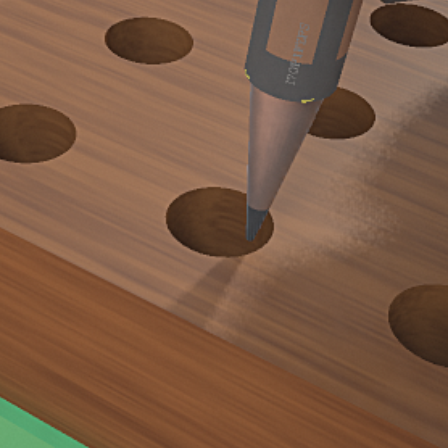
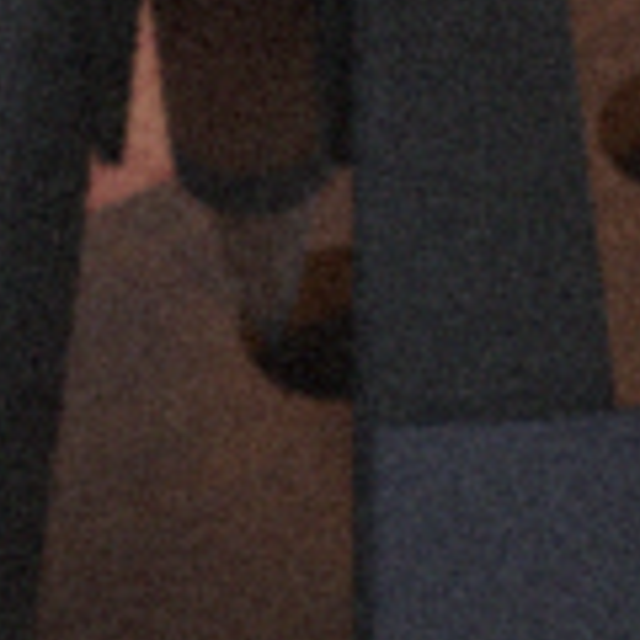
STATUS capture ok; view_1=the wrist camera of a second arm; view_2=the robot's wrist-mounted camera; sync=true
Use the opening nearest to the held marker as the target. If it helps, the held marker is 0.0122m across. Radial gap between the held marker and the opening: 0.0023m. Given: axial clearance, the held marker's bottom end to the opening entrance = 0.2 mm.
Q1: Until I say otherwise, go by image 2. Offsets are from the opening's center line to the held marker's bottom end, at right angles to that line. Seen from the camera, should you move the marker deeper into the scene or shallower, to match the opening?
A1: Deeper
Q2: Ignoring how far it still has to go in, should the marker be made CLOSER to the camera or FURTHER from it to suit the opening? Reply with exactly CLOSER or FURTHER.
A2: FURTHER
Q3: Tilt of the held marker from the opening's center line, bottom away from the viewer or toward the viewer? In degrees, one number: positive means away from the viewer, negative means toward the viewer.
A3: 2
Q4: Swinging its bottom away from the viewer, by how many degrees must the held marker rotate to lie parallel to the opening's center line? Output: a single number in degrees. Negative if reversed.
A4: -2
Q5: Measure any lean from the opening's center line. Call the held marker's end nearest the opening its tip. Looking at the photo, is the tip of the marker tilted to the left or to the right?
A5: To the right.
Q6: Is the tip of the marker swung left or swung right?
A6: It's swung right.
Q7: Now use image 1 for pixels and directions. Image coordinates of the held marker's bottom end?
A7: (249, 238)
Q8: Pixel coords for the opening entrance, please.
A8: (219, 221)
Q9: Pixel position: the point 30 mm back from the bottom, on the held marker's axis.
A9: (295, 56)
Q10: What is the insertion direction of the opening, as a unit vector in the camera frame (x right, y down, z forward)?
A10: [-0.05, 0.62, 0.78]
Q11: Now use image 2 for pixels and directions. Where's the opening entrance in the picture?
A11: (340, 322)
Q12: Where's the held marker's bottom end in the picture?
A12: (273, 343)
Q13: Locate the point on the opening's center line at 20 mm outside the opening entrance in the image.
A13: (342, 179)
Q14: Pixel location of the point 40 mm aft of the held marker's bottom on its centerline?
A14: (245, 43)
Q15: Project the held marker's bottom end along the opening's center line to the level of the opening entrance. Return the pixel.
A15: (273, 344)
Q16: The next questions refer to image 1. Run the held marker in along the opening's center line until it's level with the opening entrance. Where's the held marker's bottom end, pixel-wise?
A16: (249, 239)
